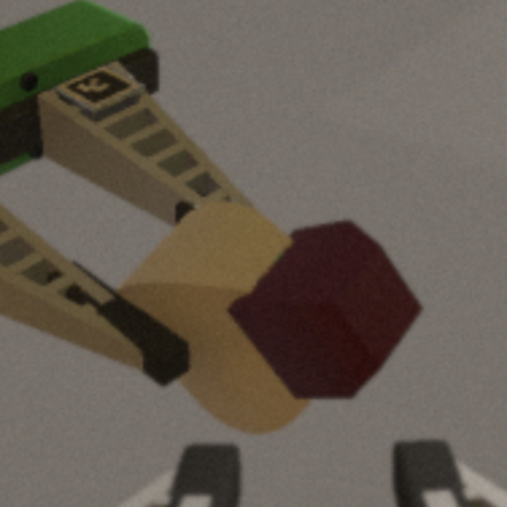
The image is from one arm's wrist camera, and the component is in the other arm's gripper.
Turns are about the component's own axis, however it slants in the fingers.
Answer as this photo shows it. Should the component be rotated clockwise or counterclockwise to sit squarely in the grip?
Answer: clockwise
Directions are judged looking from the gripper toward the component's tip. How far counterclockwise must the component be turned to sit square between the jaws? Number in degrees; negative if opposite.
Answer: 15.1
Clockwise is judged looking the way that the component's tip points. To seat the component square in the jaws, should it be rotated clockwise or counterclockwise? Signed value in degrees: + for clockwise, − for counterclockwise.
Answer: -15.1
